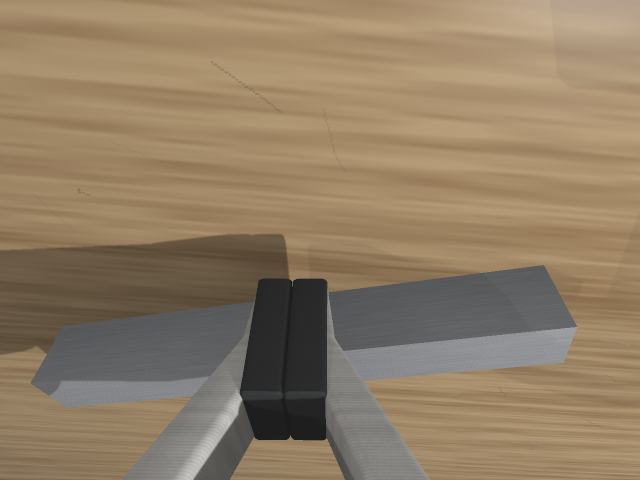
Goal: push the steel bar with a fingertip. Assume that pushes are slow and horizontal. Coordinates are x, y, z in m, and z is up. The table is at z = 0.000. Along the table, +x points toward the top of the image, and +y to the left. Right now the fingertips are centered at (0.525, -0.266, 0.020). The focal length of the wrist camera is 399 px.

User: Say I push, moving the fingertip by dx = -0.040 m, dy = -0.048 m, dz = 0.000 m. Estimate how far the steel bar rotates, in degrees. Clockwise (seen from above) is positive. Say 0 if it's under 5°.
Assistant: 23

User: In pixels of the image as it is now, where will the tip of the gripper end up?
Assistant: (431, 377)

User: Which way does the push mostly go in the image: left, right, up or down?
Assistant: right

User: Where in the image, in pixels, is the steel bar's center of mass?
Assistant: (285, 342)

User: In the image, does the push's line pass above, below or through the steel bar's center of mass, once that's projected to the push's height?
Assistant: Above it
